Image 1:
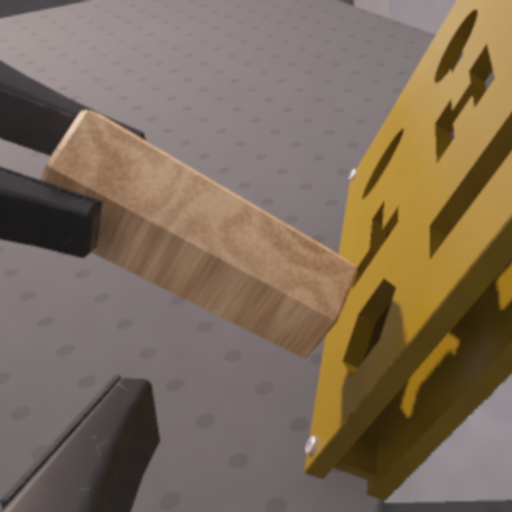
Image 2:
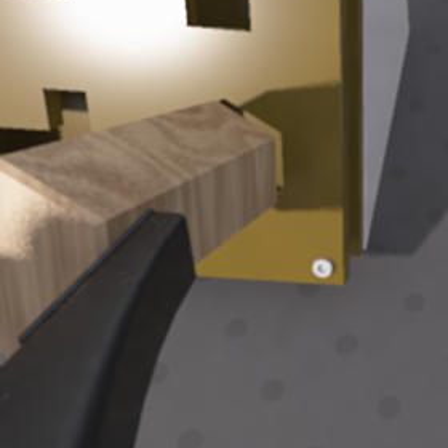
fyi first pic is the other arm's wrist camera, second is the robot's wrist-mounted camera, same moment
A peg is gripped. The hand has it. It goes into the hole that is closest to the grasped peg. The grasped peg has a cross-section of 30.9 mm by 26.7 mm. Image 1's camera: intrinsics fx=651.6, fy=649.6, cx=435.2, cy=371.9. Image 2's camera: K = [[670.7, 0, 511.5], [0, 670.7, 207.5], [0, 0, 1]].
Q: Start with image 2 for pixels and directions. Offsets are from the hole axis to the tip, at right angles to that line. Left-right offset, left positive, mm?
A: -3 mm
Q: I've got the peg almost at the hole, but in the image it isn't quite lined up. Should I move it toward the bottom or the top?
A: bottom
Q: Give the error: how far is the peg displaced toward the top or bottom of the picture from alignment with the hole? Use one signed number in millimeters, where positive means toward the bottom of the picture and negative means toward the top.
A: -2 mm
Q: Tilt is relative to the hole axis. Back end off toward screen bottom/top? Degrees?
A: Toward screen top, 4°
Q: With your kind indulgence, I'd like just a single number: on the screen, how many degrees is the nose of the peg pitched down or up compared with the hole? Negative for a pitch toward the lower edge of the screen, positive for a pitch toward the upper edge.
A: -4°
